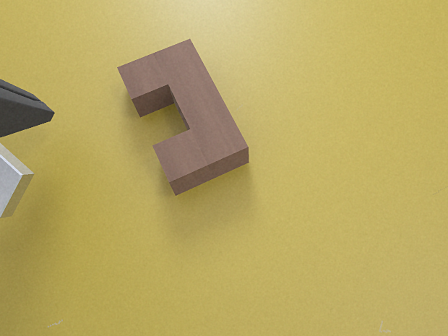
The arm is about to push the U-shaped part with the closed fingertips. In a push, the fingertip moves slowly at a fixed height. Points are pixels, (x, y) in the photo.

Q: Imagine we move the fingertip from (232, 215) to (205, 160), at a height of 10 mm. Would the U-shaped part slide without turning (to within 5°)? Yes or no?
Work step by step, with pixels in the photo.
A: In the photo, it goes mostly up.
The center of mass is at (187, 113).
The push's line passes through the center of mass.
Pushing up, through the center of mass, slides it with almost no turn.
Answer: Yes
